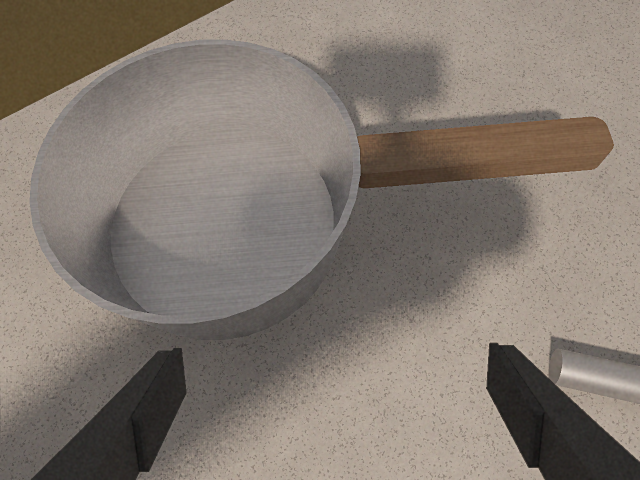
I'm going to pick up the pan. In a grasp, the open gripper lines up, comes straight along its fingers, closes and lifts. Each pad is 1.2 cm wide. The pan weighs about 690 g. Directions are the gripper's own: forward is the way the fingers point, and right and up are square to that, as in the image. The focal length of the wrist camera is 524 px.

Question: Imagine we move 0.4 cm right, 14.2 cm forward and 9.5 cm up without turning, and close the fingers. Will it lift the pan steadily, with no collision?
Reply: No.

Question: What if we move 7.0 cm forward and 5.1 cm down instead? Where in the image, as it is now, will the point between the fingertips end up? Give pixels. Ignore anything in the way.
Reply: (336, 395)

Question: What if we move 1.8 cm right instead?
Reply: (412, 366)
